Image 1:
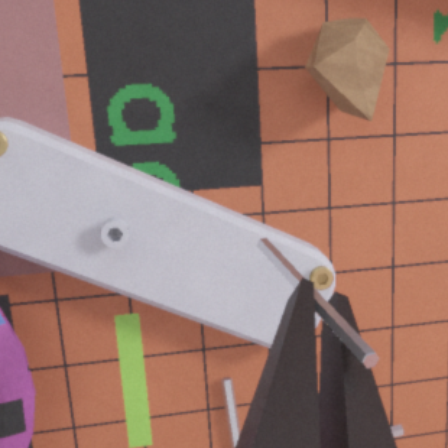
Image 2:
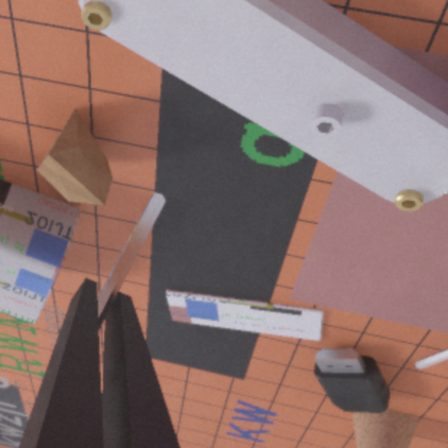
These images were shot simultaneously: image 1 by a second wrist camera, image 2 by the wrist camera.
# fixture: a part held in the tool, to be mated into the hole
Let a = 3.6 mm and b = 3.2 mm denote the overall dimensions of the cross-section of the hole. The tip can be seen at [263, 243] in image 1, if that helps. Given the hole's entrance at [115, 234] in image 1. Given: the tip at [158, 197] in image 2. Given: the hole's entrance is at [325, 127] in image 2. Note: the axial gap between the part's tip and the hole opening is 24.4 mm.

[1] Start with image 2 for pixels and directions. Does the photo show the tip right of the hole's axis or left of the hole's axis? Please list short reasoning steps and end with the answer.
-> Tip at [158, 197], hole at [325, 127]
Gap along the axis ≈ 24.4 mm
Pushed straight in, it lands at [184, 106]
Its miss has a component of 141.9 px left
Scale that way ≈ 4.86 px/mm
Offset = 141.9 / 4.86 = 29.2 mm
Final answer: Left
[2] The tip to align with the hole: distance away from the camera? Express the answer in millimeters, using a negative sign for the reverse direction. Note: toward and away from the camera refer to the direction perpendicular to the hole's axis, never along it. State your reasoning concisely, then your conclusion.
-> Image 2: tip at [158, 197], hole at [325, 127]
Image 1: tip at [263, 243], hole at [115, 234]
Let g be the gap along the axis, d the offset away from image 2's camera, and s the offset to the right in image 2
s ≈ -29.2 mm
In image 2 it looks 17.0 mm out along the axis: 0.74 g + 0.67 d + 0.07 s = 17.0
In image 1 it looks 5.1 mm out along the axis: 0.23 g - 0.97 d - 0.04 s = 5.1
Solving: g = 24.2 mm, d = 1.7 mm
Final answer: -1.7
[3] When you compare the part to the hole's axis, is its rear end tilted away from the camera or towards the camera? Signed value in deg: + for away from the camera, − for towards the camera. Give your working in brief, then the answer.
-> Tip at [158, 197]
20 mm back along its center line: [120, 270]
If it were straight, that would be at [134, 282]
The difference has a component of 7.4 px towards the camera
At about 2.73 px/mm, that's 7.4 / 2.73 = 2.7 mm
Its rear end leans asin(2.7 / 20) = 8° that way, so its tip points away from the camera
Final answer: -8
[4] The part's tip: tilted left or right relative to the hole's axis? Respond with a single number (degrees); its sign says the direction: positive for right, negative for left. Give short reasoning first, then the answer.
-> Tip at [158, 197]
20 mm back along its center line: [120, 270]
If it were straight, that would be at [134, 282]
The difference has a component of 14.7 px left
At about 5.37 px/mm, that's 14.7 / 5.37 = 2.7 mm
Its rear end leans asin(2.7 / 20) = 8° that way, so its tip points right
Final answer: 8
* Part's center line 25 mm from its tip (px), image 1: [308, 293]
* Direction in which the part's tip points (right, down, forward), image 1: [-0.39, -0.43, 0.81]
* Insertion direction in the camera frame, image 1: [-0.26, -0.33, 0.91]
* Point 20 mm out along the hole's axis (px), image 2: [311, 205]
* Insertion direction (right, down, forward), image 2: [0.26, -0.86, 0.44]
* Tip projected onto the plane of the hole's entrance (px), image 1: [242, 218]
